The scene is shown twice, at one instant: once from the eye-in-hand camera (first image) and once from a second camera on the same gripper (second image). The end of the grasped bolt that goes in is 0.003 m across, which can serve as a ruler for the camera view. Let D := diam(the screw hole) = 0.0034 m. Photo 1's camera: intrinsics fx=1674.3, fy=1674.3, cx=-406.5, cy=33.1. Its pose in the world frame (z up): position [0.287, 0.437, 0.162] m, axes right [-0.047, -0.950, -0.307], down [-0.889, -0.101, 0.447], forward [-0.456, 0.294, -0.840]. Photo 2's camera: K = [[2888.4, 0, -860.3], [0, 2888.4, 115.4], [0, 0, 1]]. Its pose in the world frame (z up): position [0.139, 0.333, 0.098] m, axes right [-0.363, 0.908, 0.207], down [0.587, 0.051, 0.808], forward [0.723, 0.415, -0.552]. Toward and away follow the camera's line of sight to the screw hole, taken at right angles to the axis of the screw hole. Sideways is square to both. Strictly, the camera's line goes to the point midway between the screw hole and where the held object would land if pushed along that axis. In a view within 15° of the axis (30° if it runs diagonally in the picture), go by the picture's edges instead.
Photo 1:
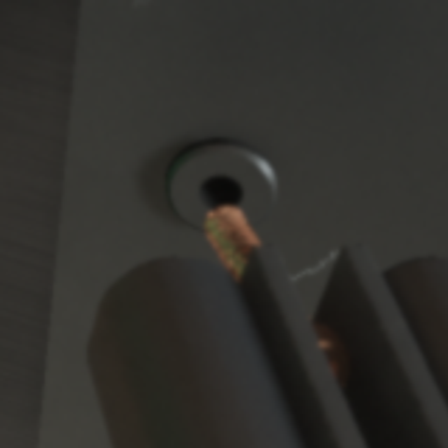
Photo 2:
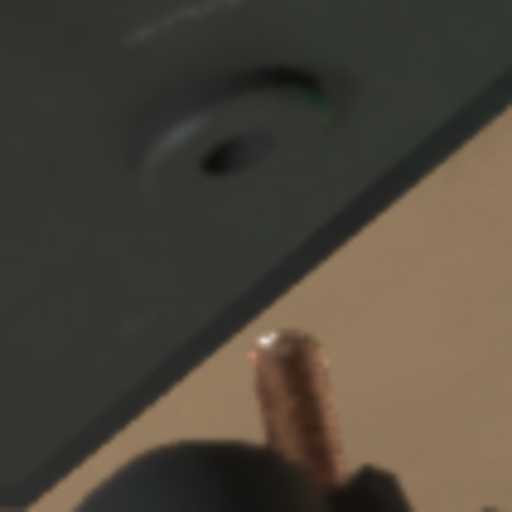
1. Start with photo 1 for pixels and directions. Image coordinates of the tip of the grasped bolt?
[223, 222]
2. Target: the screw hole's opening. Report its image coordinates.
[221, 193]
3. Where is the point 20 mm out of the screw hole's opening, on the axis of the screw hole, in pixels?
[223, 344]
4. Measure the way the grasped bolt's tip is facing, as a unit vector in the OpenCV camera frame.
[0.00, -0.44, 0.90]
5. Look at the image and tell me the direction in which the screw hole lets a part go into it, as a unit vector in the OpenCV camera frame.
[0.31, -0.45, 0.84]
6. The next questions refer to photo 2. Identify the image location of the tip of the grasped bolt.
[285, 349]
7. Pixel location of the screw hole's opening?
[237, 153]
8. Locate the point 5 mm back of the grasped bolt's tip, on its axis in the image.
[304, 449]
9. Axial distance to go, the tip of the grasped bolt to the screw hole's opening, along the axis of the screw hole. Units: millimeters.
8.3 mm
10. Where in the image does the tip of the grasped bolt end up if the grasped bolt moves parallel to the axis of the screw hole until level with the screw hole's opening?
[203, 187]
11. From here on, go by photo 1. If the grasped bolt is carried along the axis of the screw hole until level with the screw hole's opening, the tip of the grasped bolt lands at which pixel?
[222, 165]
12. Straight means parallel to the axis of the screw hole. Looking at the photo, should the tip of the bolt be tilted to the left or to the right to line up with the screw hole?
To the right.
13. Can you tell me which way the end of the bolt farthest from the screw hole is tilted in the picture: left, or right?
Right
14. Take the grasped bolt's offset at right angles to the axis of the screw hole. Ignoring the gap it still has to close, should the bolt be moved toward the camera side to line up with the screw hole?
No
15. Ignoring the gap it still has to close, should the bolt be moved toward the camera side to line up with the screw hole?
No
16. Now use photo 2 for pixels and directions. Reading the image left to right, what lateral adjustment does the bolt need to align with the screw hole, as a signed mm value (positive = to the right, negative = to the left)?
+1.9 mm
